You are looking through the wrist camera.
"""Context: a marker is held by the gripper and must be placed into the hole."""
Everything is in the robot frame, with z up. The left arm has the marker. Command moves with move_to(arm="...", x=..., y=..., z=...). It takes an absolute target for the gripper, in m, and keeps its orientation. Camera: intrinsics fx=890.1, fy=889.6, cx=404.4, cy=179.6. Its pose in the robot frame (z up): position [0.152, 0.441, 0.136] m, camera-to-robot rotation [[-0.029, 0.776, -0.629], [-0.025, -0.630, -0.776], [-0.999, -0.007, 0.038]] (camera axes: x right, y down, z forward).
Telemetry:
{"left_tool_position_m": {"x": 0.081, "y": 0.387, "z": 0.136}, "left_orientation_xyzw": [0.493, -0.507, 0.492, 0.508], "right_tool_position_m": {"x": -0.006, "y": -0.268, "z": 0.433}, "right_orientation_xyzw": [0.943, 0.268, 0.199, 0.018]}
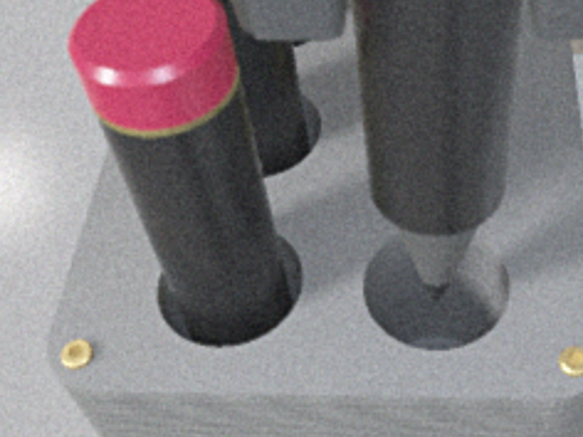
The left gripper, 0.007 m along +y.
move_to(arm="left", x=0.081, y=0.394, z=0.136)
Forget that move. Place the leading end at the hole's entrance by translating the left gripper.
move_to(arm="left", x=0.078, y=0.385, z=0.136)
